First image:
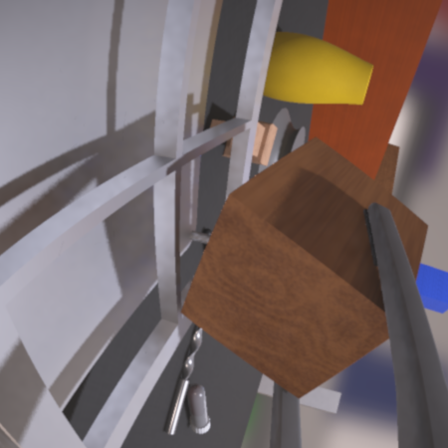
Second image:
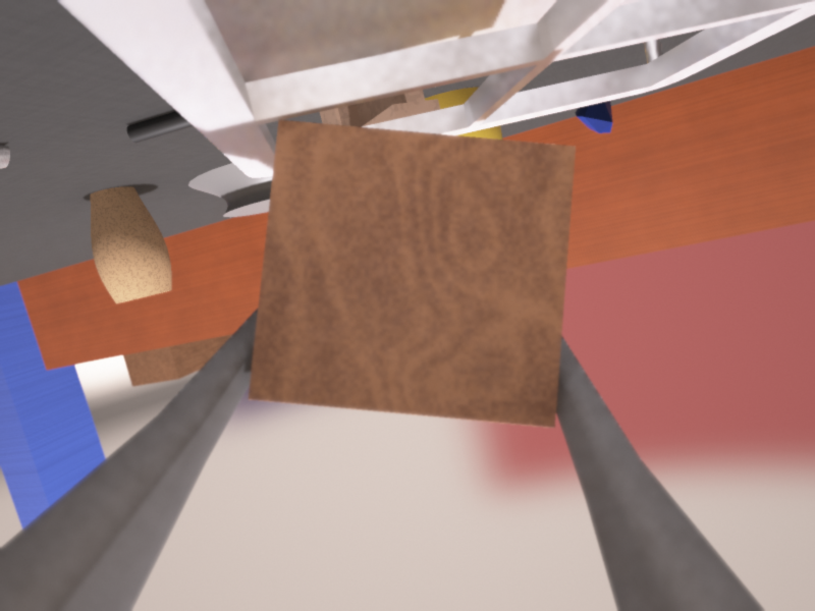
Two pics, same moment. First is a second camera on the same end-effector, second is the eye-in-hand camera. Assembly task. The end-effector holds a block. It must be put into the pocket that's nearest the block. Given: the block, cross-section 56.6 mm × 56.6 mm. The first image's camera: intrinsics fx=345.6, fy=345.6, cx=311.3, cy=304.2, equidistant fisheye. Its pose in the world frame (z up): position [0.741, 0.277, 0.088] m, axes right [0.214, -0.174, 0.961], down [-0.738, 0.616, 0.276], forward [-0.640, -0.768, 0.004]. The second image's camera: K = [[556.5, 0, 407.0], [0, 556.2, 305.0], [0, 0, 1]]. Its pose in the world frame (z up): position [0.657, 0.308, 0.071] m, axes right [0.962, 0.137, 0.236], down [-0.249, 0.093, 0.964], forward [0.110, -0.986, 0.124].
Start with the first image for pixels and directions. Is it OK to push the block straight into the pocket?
No. Swing the block's tail end 22° up in the image and 3° closer to the camera, pivoting on its leading end. Twist it 7° clockwise, as seen from its tail end. Shift the block 0.8 mm down in the image and 8.0 mm farther from the camera. Then push it straight in.
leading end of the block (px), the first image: (246, 220)
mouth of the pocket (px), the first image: (215, 215)
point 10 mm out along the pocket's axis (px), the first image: (239, 221)
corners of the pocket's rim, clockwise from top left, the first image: (181, 166), (250, 127), (235, 242), (182, 318)
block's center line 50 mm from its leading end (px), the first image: (359, 306)
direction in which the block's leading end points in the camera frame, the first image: [-0.79, -0.60, -0.11]
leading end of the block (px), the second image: (422, 176)
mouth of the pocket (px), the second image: (387, 126)
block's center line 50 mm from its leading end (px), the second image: (403, 385)
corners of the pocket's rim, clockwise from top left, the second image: (257, 125), (537, 64), (468, 127), (282, 169)
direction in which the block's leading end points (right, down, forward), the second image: [0.09, -0.99, 0.06]
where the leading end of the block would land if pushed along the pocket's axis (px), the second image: (408, 116)
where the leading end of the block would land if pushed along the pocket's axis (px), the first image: (209, 211)

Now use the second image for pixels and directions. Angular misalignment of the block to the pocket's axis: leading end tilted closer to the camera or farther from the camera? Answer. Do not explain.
farther

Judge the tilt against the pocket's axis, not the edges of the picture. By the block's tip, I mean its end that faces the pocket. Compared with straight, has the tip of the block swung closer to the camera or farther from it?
farther
